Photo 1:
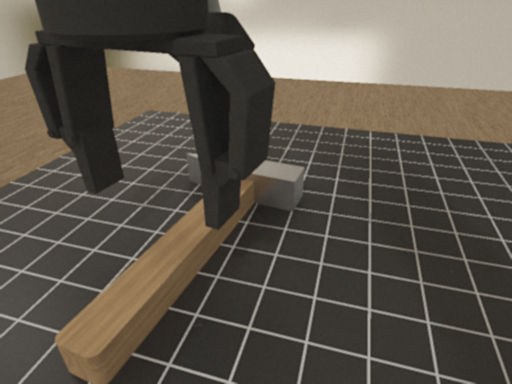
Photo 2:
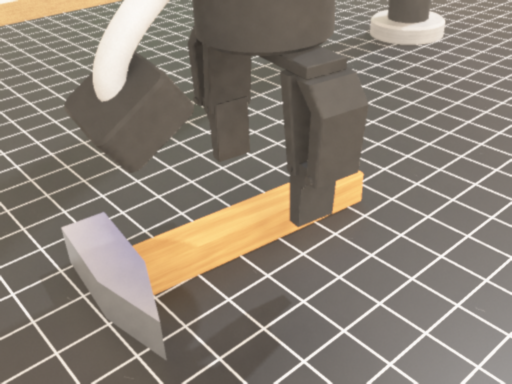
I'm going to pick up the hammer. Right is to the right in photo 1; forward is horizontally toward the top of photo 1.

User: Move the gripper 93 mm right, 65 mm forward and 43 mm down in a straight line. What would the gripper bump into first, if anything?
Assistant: The hammer
